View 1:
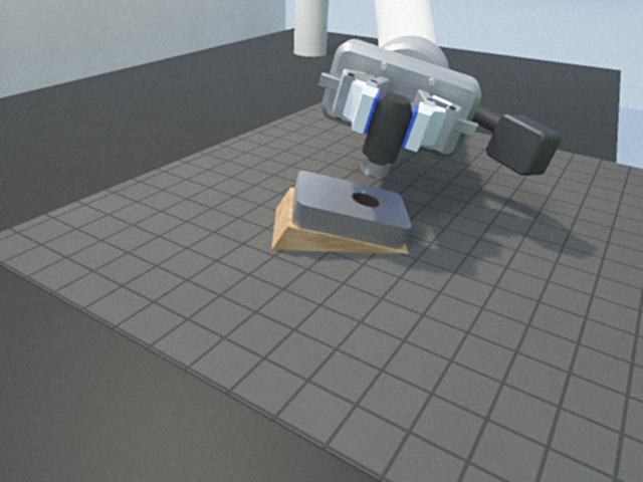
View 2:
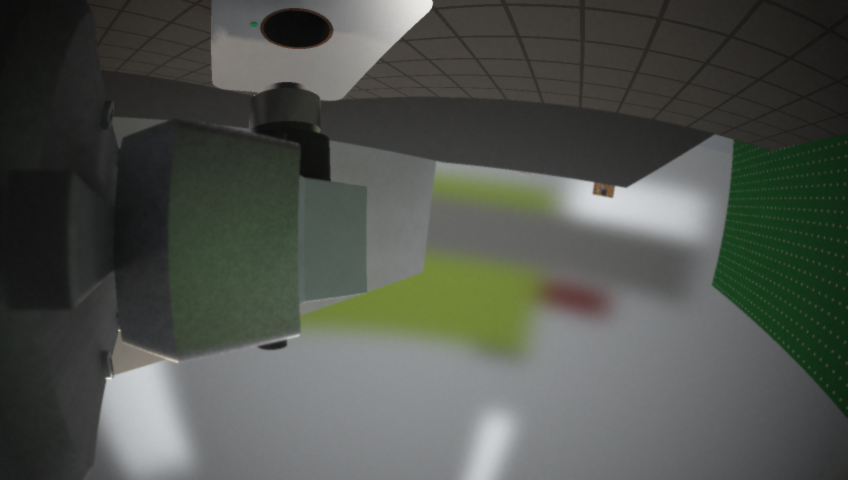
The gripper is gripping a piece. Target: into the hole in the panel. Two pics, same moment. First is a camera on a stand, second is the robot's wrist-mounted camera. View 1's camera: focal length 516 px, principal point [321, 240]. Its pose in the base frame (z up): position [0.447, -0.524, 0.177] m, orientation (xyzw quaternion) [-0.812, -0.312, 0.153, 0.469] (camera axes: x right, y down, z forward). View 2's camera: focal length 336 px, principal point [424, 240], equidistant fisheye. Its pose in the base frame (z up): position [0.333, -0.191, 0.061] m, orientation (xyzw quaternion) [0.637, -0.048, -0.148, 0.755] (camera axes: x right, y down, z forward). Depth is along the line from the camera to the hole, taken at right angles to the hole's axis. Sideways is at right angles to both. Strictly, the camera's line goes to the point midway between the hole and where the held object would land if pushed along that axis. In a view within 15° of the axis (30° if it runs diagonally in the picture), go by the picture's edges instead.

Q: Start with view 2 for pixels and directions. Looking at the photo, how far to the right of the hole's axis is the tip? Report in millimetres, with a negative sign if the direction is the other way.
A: -0.4
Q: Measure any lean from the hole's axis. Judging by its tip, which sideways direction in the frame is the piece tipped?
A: Left
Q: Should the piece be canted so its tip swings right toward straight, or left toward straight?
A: Right
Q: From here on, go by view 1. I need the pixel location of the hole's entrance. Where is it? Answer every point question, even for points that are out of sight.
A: [365, 199]
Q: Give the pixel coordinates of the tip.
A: [373, 173]
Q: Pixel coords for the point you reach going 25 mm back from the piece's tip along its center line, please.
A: [384, 139]
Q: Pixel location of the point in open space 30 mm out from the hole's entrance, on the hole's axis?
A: [379, 159]
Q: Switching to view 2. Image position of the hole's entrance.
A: [296, 30]
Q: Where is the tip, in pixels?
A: [285, 91]
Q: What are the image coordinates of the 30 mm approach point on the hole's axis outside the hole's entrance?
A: [283, 127]
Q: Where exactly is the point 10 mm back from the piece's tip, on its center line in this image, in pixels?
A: [284, 127]
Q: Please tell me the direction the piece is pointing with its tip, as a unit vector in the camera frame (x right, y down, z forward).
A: [-0.06, -1.00, -0.07]
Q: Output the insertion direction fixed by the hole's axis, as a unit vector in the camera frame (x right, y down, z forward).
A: [0.00, -1.00, 0.00]
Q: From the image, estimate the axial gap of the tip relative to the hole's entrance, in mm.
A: 19.6 mm
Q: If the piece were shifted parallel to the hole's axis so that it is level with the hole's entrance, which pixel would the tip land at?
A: [294, 31]
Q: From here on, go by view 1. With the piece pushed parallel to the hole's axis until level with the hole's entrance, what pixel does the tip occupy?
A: [364, 199]
